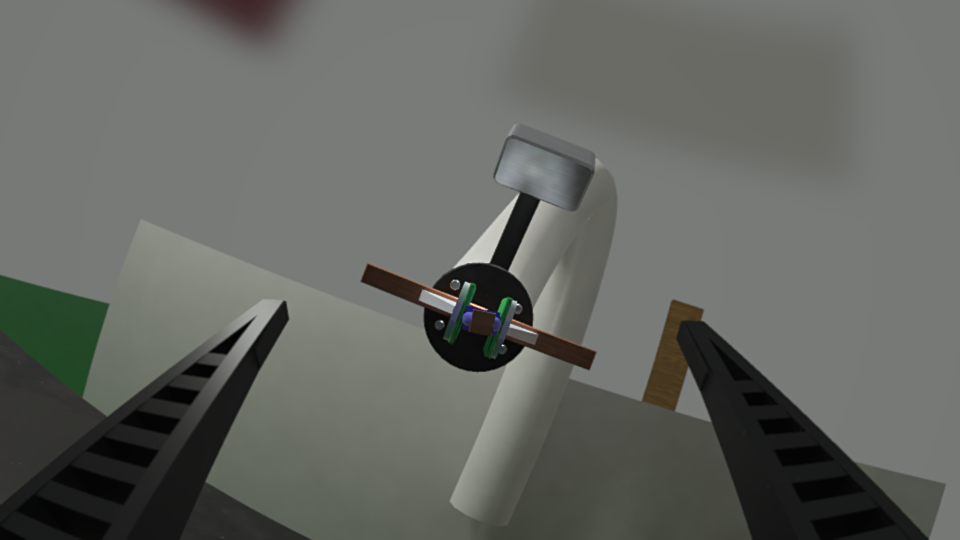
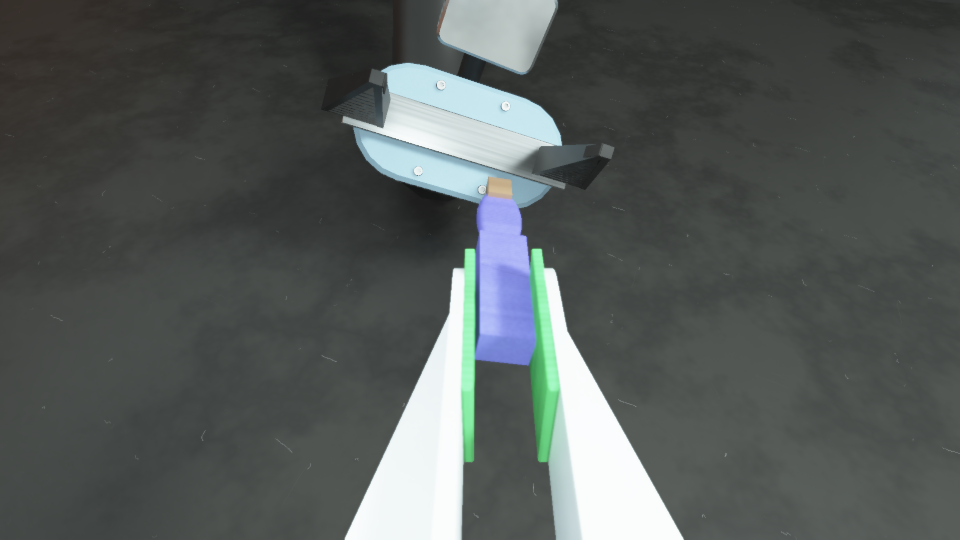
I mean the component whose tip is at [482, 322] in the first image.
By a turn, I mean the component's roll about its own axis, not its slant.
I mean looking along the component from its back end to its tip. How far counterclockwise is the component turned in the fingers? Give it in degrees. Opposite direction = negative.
-10
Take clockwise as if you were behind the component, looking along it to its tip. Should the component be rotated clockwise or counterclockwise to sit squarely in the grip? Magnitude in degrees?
10 degrees counterclockwise
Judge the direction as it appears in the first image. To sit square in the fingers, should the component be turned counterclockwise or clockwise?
clockwise
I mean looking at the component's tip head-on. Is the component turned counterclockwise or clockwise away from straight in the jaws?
counterclockwise
